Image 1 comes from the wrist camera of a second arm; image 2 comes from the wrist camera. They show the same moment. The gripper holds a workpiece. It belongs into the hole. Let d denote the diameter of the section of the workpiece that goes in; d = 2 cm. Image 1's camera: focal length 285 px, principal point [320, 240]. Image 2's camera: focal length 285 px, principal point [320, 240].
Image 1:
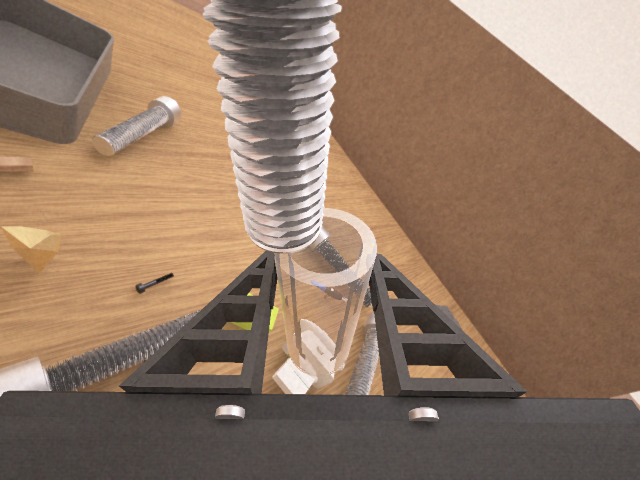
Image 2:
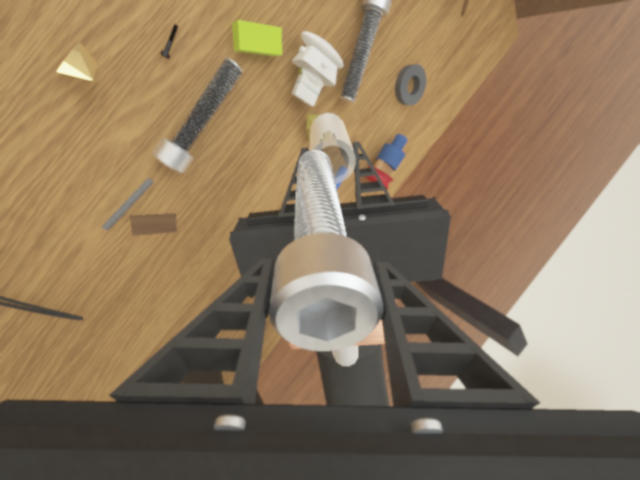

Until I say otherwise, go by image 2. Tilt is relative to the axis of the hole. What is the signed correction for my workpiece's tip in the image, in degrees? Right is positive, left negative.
2°
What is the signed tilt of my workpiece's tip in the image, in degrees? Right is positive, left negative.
-2°
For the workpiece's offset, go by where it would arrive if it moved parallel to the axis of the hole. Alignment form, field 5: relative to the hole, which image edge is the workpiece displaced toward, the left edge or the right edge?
Left edge
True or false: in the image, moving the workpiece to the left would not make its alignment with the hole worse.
False
